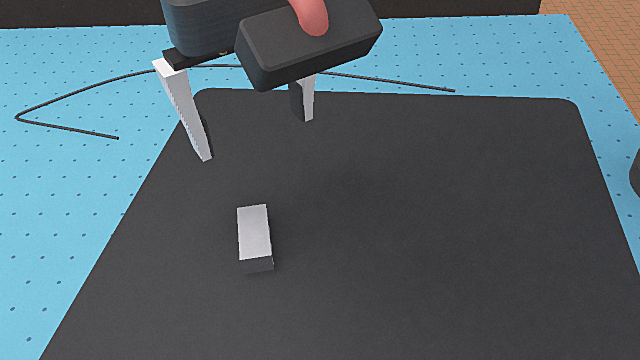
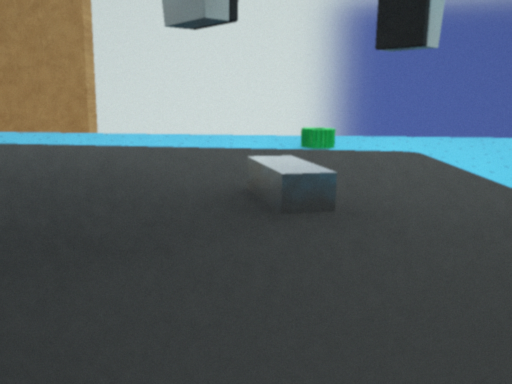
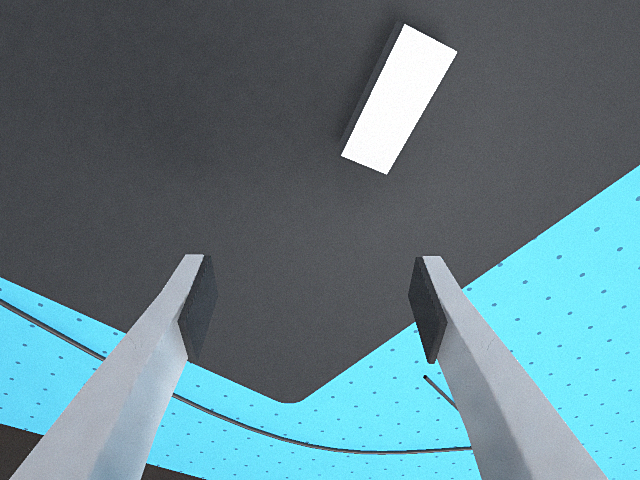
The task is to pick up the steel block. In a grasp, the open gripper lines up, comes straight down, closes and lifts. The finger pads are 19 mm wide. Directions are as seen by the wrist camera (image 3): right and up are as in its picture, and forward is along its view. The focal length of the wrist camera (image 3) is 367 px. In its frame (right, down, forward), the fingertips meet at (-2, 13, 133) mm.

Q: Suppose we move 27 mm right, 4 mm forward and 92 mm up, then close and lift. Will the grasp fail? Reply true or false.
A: false

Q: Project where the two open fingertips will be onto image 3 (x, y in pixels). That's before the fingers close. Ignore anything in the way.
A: (291, 26) and (481, 29)

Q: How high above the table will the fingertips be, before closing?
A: 3 mm
